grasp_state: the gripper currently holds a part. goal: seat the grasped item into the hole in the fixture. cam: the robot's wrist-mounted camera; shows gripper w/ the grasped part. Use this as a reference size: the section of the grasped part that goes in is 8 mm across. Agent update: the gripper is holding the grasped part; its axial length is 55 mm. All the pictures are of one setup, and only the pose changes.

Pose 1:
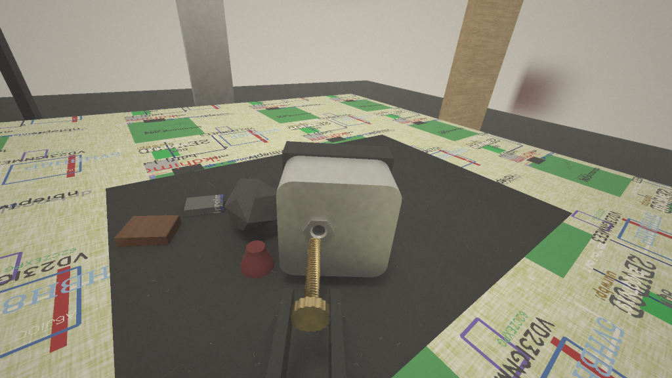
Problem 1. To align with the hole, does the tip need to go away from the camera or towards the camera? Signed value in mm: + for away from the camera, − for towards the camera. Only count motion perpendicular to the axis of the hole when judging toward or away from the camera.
-1
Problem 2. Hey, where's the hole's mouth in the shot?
[318, 231]
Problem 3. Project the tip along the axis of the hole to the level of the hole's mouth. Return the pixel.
[315, 232]
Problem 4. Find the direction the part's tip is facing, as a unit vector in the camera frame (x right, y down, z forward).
[-0.03, -0.49, 0.87]

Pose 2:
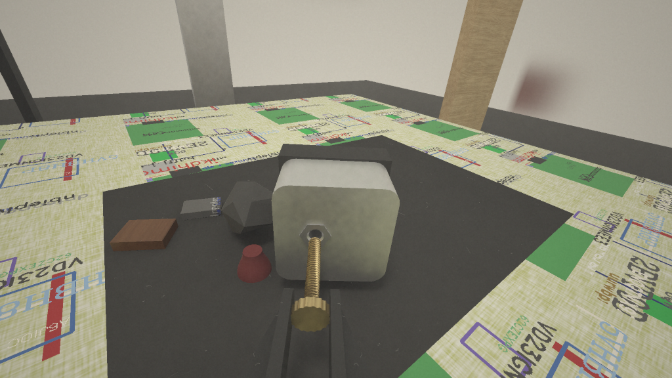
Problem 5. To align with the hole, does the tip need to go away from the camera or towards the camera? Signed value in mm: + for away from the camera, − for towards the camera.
0
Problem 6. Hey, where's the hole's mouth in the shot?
[315, 236]
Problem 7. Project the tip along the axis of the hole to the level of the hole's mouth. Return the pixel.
[315, 236]
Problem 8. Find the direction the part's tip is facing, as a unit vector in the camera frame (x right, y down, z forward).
[-0.03, -0.49, 0.87]

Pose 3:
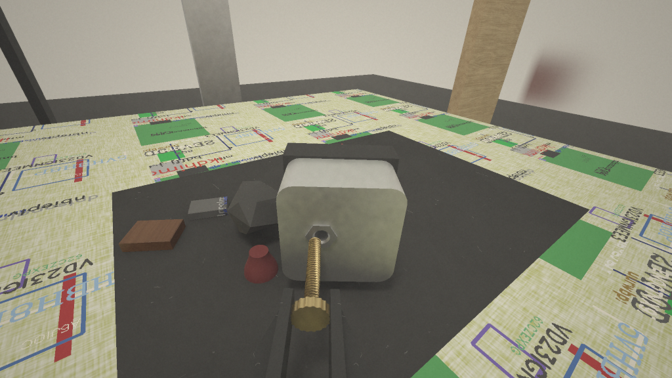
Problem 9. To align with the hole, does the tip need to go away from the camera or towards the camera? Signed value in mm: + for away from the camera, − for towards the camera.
-2
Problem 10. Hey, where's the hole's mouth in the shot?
[321, 237]
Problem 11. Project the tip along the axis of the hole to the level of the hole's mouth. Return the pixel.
[315, 238]
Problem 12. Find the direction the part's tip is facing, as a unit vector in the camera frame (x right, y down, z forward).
[-0.03, -0.49, 0.87]

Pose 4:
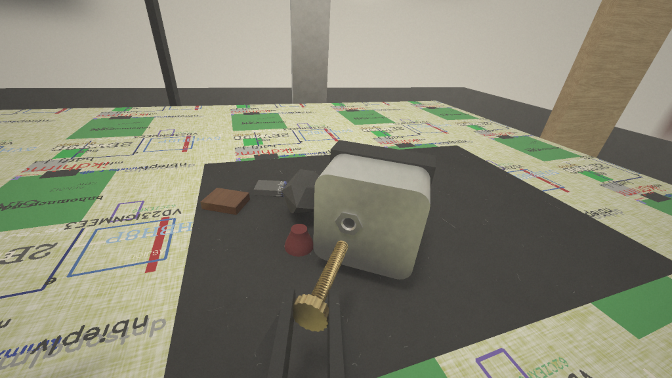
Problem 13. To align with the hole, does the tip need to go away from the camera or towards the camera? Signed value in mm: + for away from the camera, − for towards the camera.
+5
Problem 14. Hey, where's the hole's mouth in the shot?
[348, 224]
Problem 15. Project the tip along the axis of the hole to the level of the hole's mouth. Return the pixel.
[352, 220]
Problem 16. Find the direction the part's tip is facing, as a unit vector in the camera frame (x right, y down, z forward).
[0.31, -0.45, 0.84]

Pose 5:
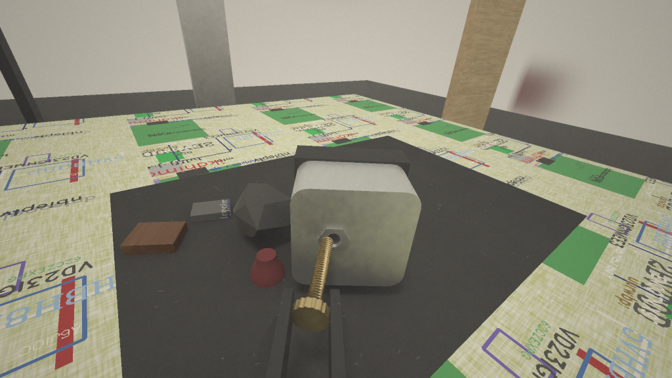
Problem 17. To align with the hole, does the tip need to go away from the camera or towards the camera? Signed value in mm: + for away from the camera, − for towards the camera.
0
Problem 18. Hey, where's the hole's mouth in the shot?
[333, 240]
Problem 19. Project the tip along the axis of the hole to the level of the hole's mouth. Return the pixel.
[327, 240]
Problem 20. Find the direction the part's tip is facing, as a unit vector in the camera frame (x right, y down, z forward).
[0.12, -0.51, 0.85]

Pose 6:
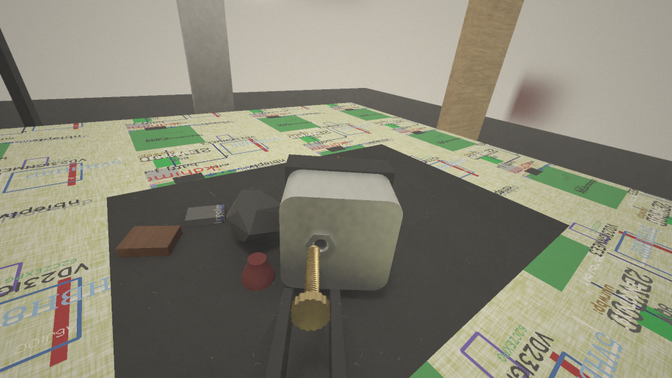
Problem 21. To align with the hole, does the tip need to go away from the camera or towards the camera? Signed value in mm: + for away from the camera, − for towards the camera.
+1
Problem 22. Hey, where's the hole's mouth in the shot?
[320, 245]
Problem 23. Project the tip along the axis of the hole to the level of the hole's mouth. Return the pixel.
[314, 243]
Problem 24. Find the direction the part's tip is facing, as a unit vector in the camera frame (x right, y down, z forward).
[-0.05, -0.34, 0.94]

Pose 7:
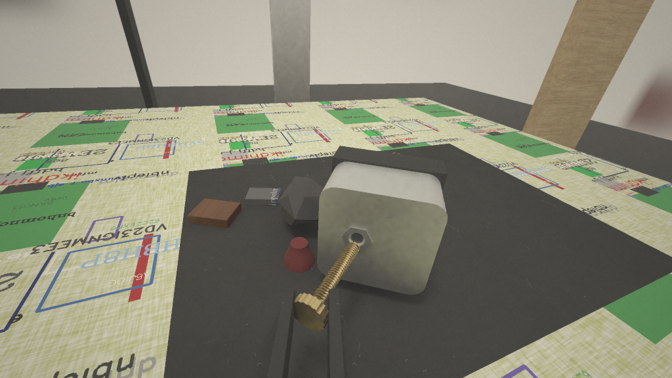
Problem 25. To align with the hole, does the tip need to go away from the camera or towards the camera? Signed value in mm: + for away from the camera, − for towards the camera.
+4
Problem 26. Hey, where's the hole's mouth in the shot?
[356, 239]
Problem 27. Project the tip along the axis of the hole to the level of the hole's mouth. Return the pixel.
[357, 234]
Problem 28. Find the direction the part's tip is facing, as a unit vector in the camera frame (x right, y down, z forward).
[0.46, -0.45, 0.77]

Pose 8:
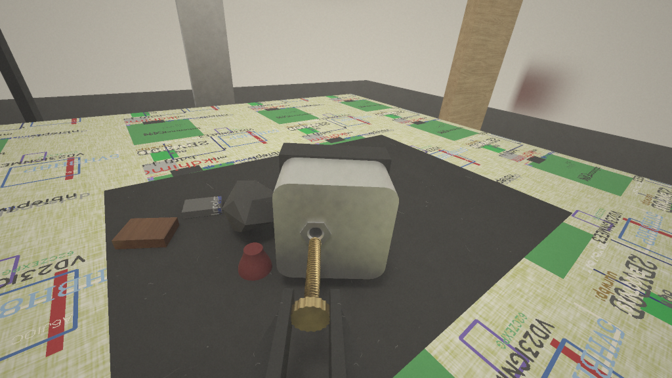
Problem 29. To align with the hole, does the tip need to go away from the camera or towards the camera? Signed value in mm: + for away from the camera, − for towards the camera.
0
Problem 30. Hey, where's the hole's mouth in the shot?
[315, 233]
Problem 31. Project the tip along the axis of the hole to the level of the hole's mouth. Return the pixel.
[315, 233]
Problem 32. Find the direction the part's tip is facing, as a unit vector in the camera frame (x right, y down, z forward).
[-0.03, -0.49, 0.87]
